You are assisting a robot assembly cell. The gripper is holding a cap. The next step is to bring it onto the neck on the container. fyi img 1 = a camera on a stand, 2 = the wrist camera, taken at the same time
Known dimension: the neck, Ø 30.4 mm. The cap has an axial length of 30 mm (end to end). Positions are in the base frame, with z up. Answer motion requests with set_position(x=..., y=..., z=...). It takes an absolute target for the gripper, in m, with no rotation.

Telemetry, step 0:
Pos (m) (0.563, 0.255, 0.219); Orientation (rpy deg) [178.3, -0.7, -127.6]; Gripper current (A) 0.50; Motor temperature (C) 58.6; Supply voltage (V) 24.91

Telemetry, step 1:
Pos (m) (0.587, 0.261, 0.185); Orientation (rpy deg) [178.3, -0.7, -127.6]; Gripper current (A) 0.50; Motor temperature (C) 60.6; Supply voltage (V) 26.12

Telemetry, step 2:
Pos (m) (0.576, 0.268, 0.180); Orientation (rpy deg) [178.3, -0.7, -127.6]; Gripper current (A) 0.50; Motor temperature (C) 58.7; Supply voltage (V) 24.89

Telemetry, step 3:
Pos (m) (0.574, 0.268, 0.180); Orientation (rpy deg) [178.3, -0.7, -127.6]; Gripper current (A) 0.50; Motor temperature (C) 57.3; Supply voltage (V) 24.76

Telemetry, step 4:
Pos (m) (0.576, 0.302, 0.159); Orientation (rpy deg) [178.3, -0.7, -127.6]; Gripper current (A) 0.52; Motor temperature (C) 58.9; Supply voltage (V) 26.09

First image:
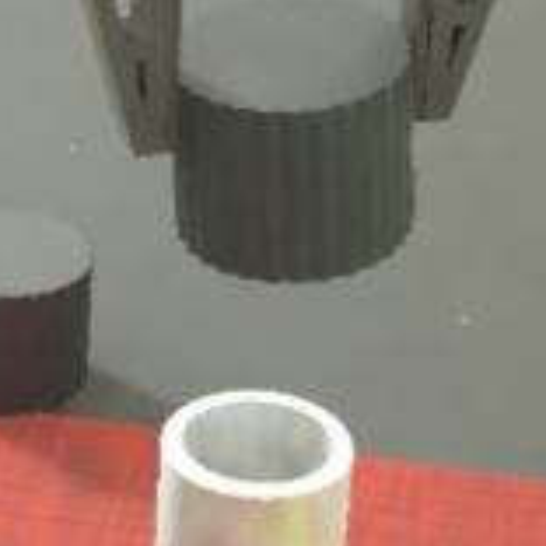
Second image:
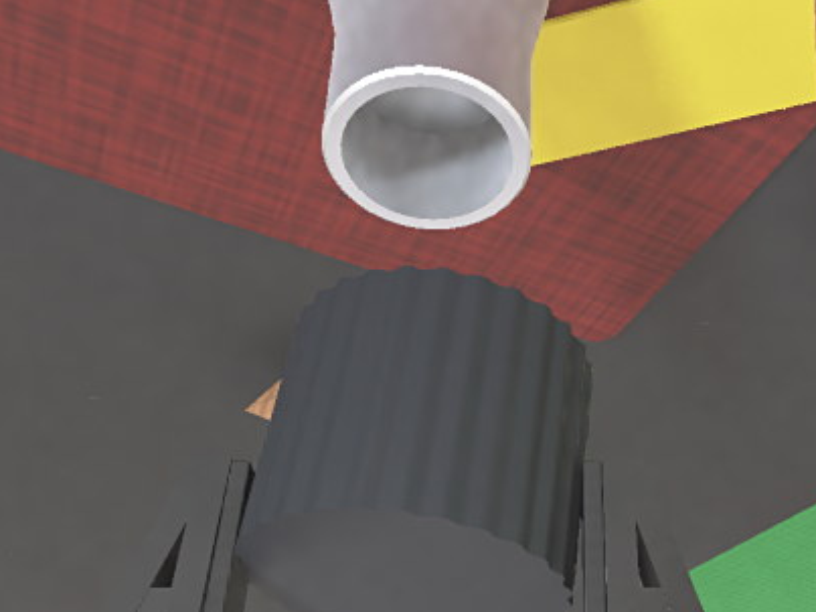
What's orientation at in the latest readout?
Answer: [178.3, -0.7, -127.6]
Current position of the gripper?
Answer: (0.576, 0.302, 0.159)
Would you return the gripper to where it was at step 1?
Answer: set_position(x=0.587, y=0.261, z=0.185)
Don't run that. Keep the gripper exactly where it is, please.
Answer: set_position(x=0.576, y=0.302, z=0.159)
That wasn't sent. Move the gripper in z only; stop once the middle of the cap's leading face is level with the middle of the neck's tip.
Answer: set_position(x=0.576, y=0.302, z=0.120)
